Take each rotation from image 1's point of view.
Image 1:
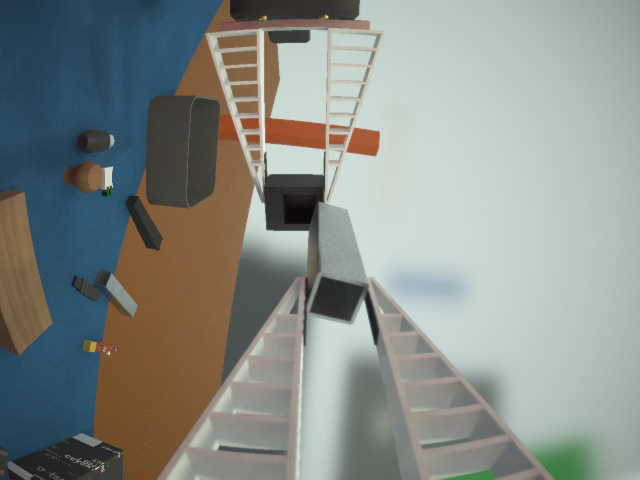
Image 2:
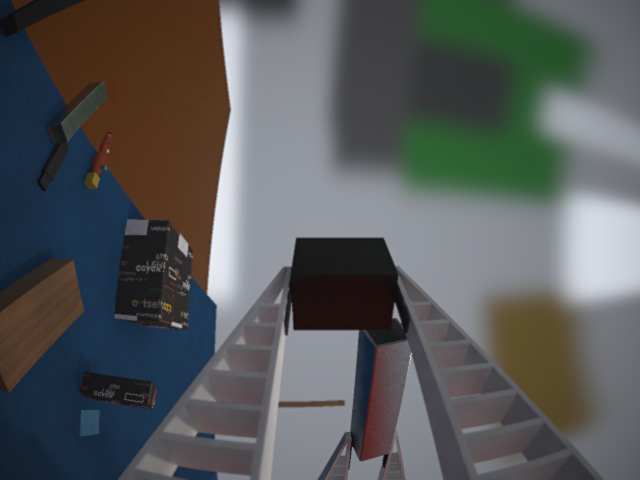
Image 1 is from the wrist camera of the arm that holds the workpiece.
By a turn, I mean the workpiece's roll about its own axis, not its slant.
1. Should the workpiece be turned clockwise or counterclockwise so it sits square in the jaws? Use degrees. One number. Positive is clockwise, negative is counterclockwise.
-16
